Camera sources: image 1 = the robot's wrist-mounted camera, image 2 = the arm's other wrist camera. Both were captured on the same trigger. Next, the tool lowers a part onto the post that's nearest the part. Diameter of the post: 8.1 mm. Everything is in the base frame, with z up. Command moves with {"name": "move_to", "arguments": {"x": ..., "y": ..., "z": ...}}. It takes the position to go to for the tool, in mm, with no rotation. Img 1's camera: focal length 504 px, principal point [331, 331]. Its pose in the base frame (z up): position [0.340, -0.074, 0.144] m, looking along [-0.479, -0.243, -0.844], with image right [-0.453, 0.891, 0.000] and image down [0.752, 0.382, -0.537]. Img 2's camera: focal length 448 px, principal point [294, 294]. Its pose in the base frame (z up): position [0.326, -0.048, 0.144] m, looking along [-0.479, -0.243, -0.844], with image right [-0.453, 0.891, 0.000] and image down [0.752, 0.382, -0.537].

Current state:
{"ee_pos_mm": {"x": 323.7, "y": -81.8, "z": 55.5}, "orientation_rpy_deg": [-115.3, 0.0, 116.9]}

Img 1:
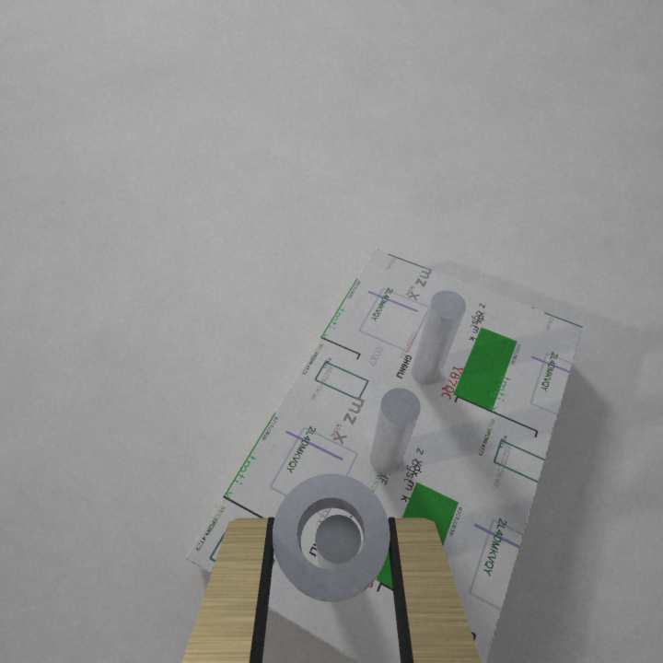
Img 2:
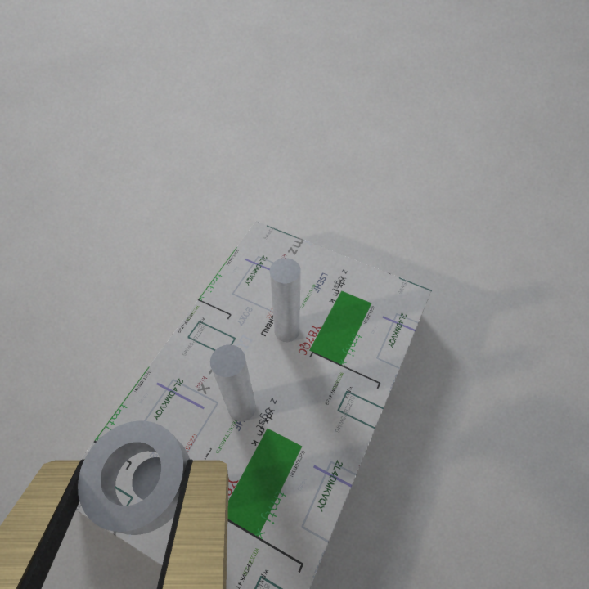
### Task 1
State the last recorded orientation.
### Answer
[-115.3, 0.0, 116.9]

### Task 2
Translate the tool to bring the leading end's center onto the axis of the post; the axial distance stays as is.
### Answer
{"name": "move_to", "arguments": {"x": 322.6, "y": -81.2, "z": 55.5}}
